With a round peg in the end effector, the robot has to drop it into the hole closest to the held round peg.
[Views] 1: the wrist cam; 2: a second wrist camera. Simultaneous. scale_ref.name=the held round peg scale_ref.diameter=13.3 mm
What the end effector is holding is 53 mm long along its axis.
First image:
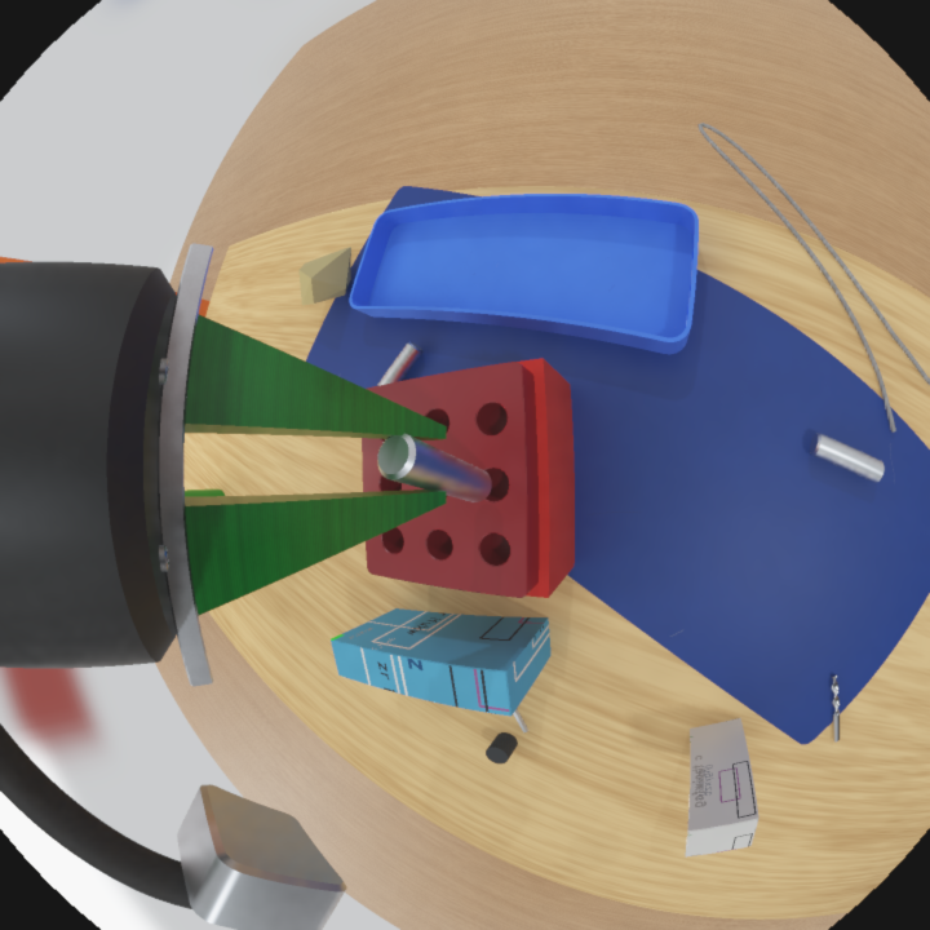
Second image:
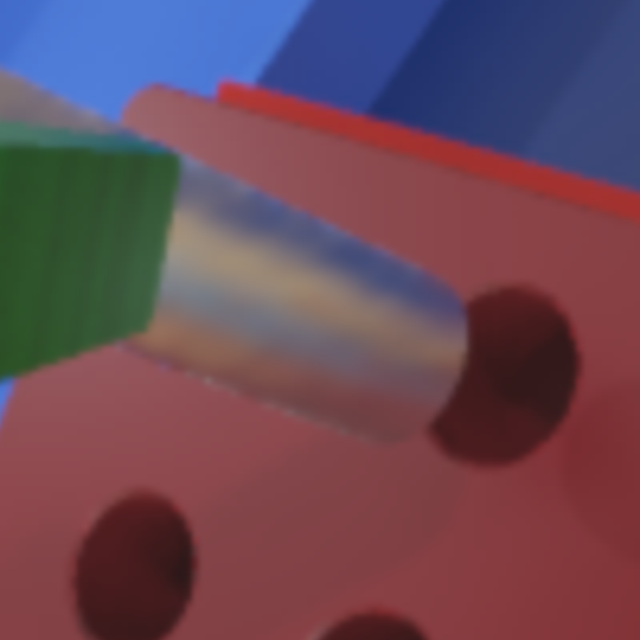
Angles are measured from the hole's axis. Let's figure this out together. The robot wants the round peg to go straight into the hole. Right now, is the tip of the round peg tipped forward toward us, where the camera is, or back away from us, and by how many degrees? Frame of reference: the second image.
Forward toward us, 12 degrees.

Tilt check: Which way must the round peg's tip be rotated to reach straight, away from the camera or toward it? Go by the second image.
The tip must be rotated 12° away from the camera.

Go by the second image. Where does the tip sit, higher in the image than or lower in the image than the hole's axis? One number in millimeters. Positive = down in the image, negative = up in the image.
1.7

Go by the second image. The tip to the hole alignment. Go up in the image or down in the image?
Up
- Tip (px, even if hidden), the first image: (477, 486)
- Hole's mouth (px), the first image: (492, 484)
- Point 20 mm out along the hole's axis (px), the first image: (471, 487)
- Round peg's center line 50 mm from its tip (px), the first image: (400, 457)
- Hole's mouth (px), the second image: (495, 374)
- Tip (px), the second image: (410, 363)
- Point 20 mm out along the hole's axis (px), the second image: (351, 312)
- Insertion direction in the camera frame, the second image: [0.63, 0.30, 0.72]
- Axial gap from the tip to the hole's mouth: 11.1 mm
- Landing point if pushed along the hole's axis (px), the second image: (486, 394)
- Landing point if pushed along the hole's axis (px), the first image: (489, 484)

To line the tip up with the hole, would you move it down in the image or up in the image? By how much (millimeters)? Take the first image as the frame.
Down, 0.2 mm
